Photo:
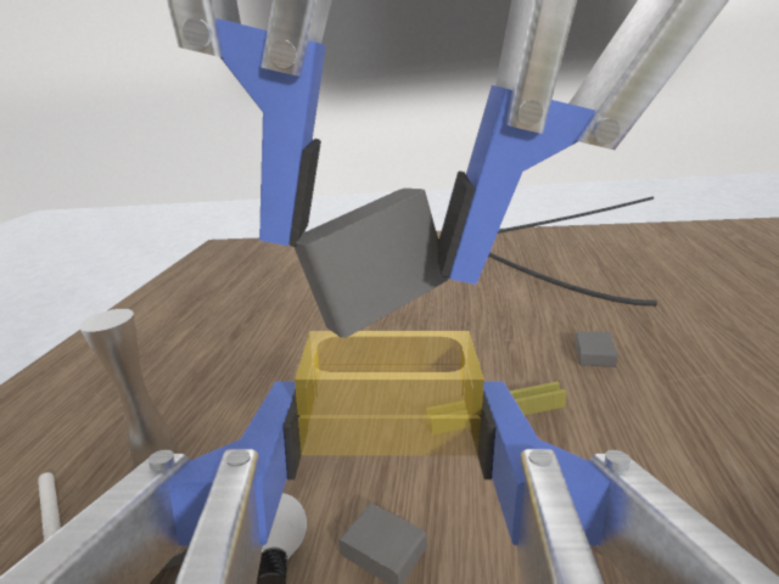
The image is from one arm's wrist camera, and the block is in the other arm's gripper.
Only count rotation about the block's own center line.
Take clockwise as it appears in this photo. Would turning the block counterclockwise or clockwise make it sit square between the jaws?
Clockwise
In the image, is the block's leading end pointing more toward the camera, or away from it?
Away
